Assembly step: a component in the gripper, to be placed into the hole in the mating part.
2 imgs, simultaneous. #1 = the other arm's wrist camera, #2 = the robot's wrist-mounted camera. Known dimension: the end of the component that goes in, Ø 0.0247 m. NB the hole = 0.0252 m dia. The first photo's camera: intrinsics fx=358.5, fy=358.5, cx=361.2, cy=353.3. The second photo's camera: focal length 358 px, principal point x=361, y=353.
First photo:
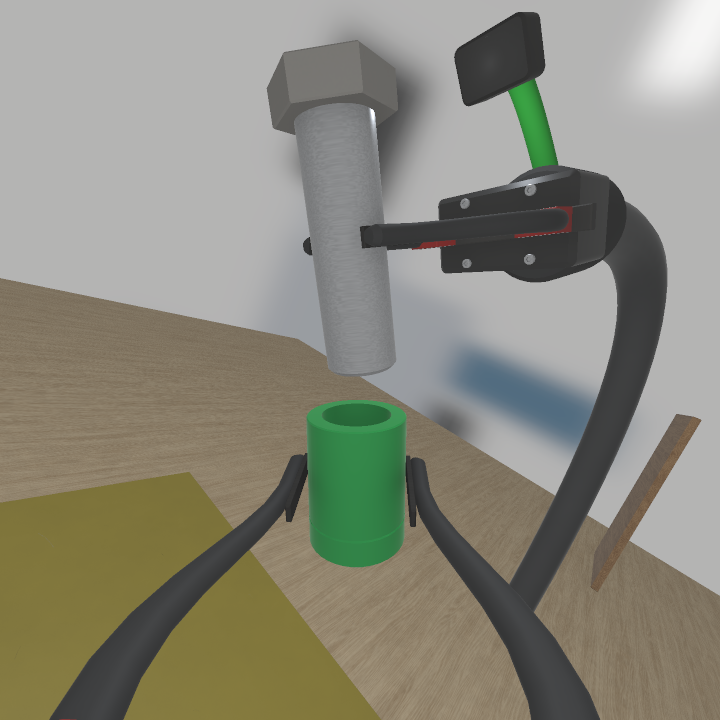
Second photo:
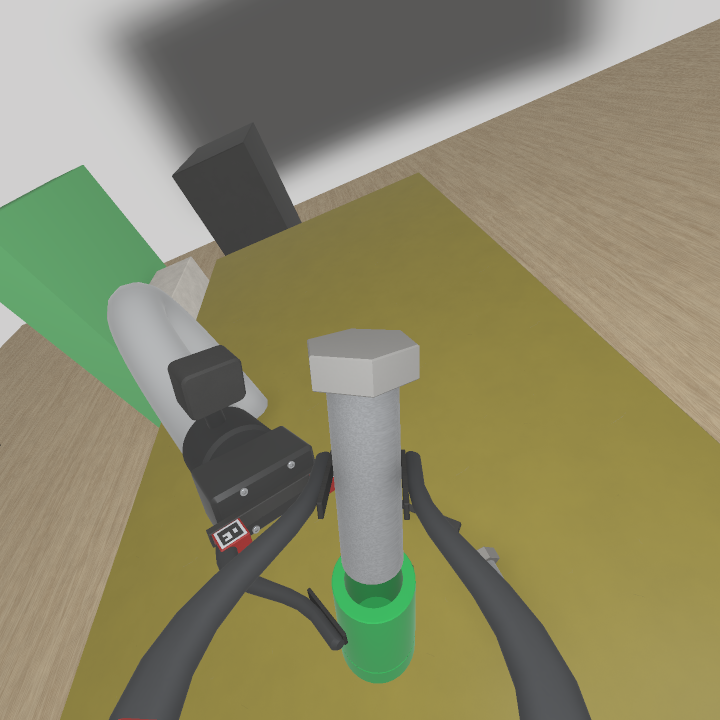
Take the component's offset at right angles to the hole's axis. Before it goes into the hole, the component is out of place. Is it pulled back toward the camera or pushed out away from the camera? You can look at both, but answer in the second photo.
Pulled back
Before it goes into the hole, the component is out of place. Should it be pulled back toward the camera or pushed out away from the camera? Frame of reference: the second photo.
Pushed out
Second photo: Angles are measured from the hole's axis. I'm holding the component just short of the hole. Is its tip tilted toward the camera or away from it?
Toward the camera.
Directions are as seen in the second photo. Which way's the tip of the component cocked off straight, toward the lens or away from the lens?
Toward
